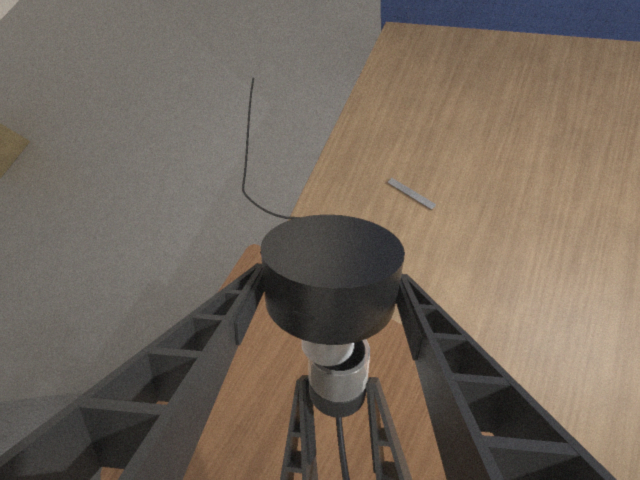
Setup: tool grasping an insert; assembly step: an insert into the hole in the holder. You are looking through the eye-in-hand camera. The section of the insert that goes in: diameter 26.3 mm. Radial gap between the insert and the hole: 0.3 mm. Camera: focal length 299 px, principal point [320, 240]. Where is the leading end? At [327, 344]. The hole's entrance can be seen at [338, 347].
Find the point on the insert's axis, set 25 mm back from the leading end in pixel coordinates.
[329, 307]
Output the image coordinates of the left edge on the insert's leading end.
[302, 343]
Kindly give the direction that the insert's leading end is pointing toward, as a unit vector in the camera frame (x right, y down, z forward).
[-0.02, 0.87, 0.49]
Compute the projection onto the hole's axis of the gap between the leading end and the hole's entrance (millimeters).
1
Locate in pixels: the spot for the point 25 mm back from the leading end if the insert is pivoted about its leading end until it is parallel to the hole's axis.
[327, 307]
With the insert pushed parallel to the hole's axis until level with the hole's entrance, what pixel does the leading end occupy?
[327, 346]
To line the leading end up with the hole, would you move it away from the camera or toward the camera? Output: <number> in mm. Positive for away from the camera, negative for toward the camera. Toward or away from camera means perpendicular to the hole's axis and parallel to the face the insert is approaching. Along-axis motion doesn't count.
-1
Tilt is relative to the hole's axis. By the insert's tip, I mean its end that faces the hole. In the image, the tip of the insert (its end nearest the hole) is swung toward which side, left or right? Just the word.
left
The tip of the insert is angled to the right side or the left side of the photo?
It is angled to the left side.
